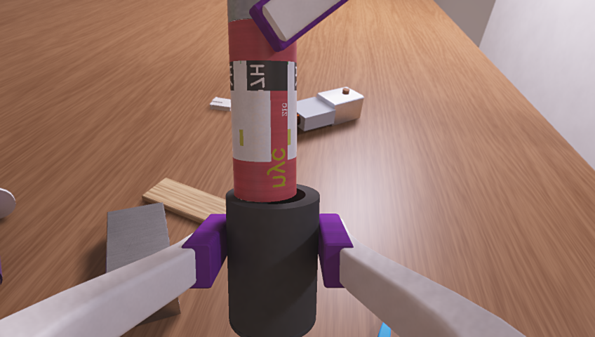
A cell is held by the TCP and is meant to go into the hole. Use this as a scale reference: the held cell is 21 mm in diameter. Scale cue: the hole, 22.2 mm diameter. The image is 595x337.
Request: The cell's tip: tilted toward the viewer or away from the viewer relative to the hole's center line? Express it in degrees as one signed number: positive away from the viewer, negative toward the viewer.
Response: 0

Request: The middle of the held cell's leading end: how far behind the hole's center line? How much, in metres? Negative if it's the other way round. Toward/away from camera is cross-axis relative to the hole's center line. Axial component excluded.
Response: 0.000

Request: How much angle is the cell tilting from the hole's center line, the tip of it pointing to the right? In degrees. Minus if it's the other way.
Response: 1

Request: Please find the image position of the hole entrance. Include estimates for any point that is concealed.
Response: (273, 193)

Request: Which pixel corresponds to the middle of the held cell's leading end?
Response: (265, 193)

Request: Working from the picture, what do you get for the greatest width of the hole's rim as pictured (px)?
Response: 65 px

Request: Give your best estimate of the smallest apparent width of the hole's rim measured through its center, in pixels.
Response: 19 px

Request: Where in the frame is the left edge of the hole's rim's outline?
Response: (240, 194)

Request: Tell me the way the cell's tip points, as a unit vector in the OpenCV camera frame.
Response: [0.00, 0.98, 0.22]

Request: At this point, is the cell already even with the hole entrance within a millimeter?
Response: yes

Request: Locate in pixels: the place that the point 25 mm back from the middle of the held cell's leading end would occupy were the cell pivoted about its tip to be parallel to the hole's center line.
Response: (265, 119)

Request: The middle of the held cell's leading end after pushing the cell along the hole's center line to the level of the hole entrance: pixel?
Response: (265, 194)
